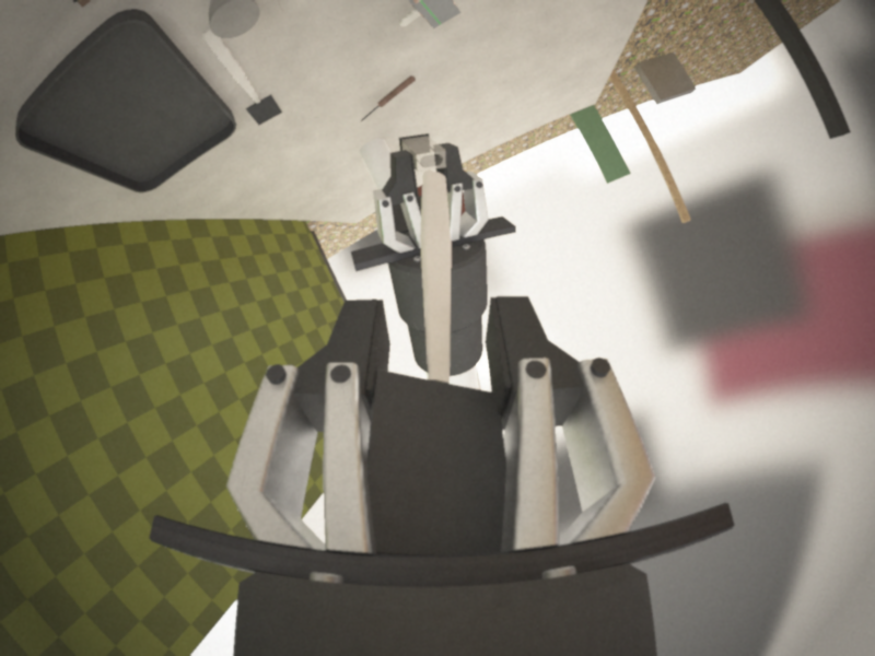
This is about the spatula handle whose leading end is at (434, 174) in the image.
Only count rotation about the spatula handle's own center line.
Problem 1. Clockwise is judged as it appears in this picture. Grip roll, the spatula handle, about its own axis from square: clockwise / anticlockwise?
Clockwise
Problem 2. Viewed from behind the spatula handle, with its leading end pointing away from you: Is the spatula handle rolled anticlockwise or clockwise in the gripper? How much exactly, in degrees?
Clockwise, 22°
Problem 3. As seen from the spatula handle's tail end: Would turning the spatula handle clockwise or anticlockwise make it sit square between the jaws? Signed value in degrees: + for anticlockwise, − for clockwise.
22
